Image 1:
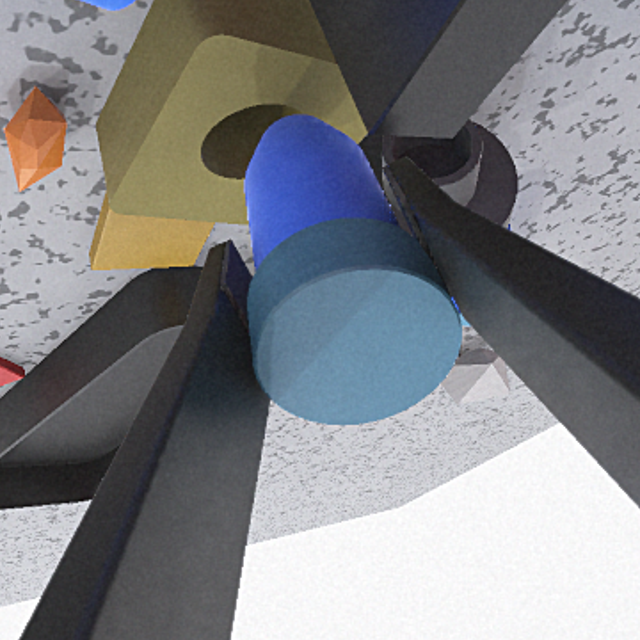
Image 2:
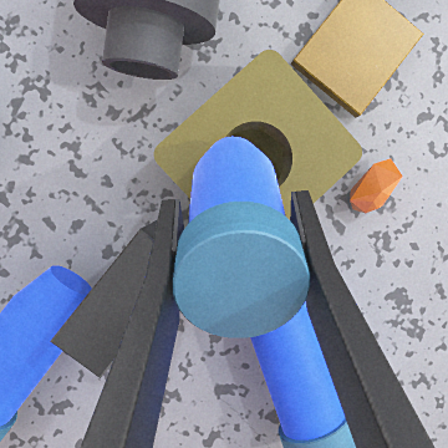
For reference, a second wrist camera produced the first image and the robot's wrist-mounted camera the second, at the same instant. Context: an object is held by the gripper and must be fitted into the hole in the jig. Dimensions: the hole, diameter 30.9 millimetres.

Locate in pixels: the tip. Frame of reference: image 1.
(297, 151)
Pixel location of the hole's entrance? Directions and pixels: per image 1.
(256, 143)
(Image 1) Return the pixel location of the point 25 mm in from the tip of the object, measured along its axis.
(311, 198)
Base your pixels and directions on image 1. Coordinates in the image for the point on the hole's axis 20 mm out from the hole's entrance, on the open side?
(275, 203)
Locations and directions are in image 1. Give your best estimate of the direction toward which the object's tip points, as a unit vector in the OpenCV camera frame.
[-0.09, -0.53, 0.84]
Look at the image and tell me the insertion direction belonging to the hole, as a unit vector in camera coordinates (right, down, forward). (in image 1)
[-0.26, -0.83, 0.50]
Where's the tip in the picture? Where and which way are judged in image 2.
(233, 160)
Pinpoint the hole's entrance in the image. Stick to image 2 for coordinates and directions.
(256, 158)
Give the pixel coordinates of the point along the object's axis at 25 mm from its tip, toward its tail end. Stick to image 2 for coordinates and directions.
(235, 190)
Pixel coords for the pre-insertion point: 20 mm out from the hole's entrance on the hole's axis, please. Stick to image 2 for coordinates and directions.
(260, 154)
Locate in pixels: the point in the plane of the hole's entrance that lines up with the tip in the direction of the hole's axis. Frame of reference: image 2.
(232, 162)
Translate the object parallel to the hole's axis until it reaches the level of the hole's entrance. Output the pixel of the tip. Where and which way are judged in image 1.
(288, 126)
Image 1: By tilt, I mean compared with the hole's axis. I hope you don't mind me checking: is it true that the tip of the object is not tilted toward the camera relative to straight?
Yes
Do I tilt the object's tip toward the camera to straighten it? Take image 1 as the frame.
Yes.
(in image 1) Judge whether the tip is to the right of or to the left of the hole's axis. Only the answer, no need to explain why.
Right
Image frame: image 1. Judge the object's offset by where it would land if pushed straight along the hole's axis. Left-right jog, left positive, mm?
9.7 mm
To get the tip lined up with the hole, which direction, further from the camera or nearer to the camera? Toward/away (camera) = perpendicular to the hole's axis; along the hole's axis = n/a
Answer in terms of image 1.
Further
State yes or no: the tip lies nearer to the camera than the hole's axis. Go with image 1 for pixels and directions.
Yes
